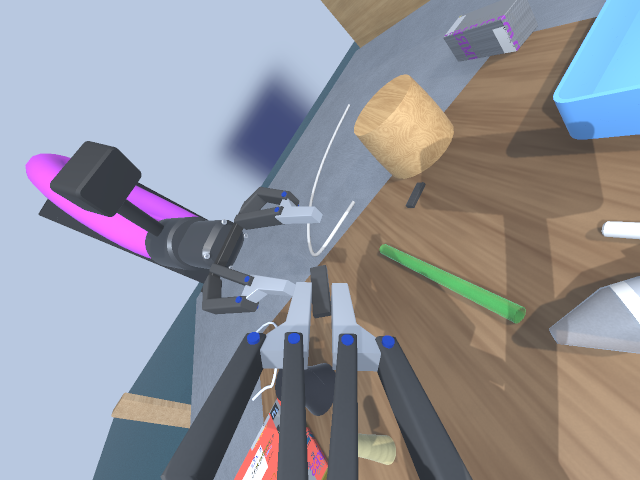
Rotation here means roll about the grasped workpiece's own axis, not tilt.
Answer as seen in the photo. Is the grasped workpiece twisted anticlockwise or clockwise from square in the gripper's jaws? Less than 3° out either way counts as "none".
Anticlockwise
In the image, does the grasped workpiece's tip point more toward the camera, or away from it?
Away
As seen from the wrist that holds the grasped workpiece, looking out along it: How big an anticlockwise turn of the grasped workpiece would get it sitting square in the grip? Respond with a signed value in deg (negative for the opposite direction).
-14.2
